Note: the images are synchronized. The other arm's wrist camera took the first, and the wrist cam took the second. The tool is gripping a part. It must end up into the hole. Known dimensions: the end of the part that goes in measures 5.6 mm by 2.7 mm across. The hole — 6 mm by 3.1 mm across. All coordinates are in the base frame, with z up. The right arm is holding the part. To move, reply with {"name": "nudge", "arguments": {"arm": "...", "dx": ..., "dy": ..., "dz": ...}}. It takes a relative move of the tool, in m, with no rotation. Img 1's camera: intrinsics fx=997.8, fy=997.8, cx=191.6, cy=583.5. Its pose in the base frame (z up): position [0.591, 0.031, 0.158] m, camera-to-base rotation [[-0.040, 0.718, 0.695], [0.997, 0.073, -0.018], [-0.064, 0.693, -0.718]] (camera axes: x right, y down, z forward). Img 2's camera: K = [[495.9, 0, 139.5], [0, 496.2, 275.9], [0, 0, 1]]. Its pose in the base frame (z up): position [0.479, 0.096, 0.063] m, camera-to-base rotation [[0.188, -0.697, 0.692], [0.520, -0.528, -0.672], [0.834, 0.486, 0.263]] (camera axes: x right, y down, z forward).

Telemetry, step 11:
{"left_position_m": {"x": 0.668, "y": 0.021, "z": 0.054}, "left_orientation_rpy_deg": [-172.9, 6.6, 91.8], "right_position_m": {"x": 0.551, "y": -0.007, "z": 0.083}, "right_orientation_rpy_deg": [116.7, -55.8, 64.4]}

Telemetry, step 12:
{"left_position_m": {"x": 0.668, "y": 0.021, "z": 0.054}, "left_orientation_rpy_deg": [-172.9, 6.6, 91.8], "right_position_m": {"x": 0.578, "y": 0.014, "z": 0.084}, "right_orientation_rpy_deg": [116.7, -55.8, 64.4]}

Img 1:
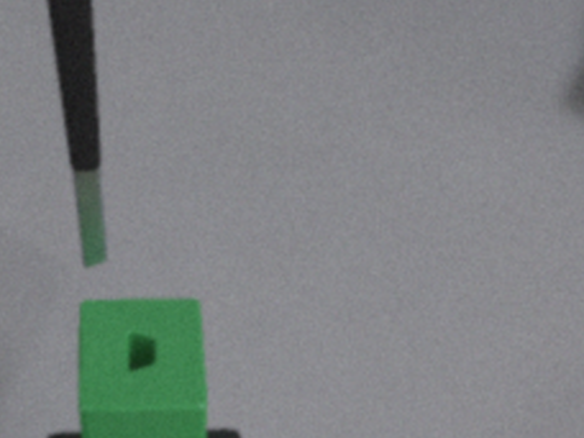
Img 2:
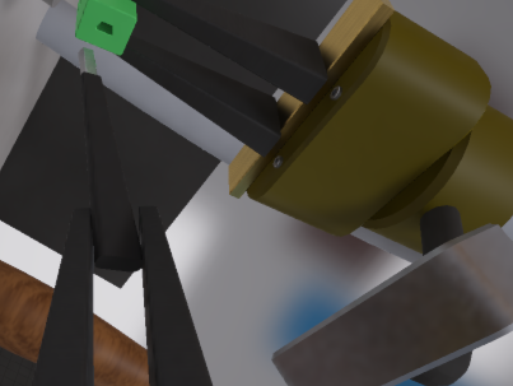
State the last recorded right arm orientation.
[116.7, -55.8, 64.4]
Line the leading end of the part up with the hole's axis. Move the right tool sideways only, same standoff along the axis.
{"name": "nudge", "arguments": {"arm": "right", "dx": 0.001, "dy": 0.005, "dz": 0.004}}
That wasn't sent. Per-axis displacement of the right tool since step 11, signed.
{"x": 0.027, "y": 0.021, "z": 0.001}
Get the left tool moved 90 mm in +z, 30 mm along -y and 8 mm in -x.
{"name": "nudge", "arguments": {"arm": "left", "dx": -0.008, "dy": -0.030, "dz": 0.090}}
